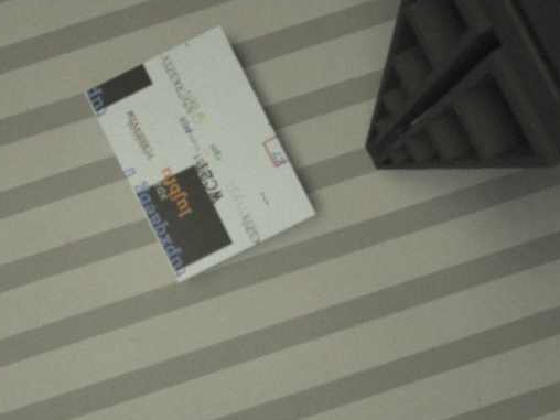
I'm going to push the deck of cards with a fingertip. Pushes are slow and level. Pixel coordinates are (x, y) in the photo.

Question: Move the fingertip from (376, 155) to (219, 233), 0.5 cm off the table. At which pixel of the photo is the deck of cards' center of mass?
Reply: (201, 158)

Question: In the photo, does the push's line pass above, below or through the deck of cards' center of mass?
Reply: Below it

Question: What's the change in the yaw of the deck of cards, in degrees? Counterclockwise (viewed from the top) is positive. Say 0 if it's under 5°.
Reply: -36
